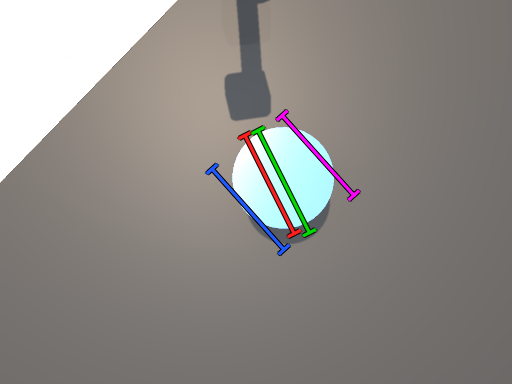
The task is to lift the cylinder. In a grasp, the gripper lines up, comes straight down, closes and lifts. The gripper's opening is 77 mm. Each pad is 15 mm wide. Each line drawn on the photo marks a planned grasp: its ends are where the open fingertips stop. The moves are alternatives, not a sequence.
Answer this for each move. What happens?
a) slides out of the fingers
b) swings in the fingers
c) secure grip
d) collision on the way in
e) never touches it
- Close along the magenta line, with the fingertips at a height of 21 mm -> a
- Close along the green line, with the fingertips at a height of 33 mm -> c
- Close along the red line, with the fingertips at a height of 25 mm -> c
